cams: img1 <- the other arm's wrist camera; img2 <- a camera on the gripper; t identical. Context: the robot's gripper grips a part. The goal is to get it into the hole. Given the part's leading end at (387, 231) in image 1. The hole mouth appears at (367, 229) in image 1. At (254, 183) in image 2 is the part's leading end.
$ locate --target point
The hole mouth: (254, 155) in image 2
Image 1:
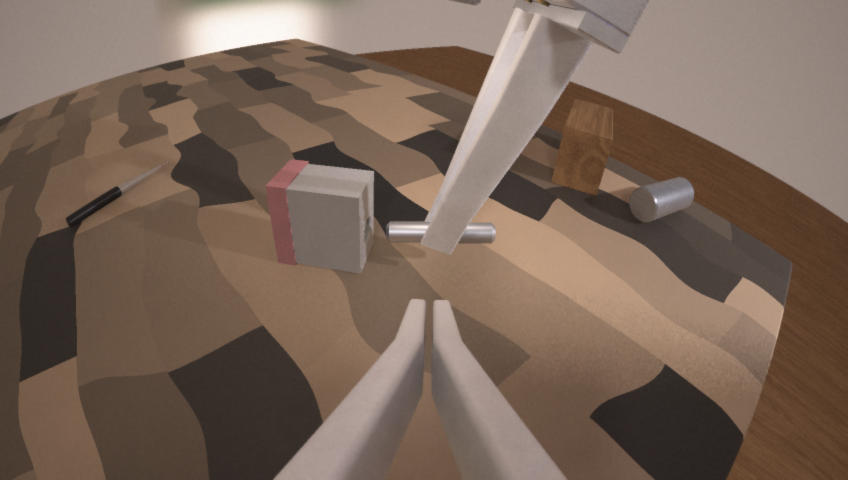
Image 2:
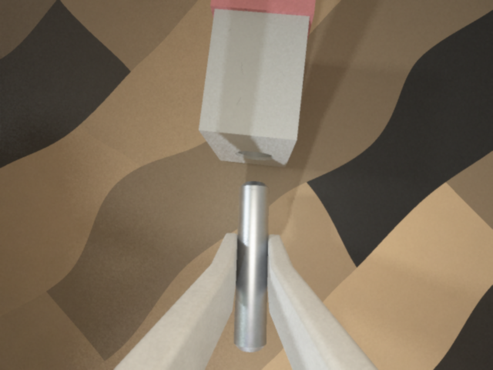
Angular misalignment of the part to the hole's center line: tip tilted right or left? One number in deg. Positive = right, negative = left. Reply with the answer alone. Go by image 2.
-5

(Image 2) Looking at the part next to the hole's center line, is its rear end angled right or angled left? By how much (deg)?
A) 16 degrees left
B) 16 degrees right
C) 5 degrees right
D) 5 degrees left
C

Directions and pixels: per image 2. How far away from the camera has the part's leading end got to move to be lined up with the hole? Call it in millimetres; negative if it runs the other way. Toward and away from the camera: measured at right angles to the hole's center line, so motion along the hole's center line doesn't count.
-0.2

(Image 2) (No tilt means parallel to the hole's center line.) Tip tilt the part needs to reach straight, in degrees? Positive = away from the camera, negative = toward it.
-6°

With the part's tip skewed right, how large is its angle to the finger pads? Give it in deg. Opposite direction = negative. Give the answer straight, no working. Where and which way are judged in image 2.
0
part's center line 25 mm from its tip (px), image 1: (436, 232)
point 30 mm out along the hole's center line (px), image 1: (425, 238)
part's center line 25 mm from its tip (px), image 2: (252, 254)
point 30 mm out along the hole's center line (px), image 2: (245, 239)
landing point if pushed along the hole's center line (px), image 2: (257, 156)
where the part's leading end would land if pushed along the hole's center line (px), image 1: (368, 229)

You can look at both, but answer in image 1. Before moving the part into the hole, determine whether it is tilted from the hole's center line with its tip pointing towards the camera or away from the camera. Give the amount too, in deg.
1 degree towards

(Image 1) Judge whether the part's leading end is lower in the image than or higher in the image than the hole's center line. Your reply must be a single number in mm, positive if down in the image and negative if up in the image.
-0.3
